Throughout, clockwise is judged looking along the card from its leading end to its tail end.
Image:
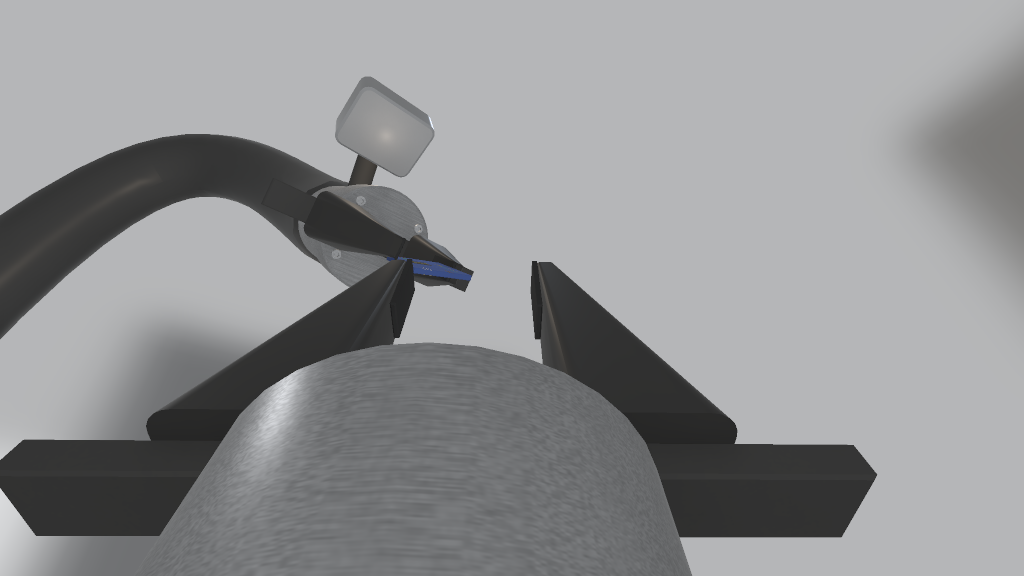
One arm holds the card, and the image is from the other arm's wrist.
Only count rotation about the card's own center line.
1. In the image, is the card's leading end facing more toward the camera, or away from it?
toward
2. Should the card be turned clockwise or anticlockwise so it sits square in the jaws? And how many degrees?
15 degrees clockwise
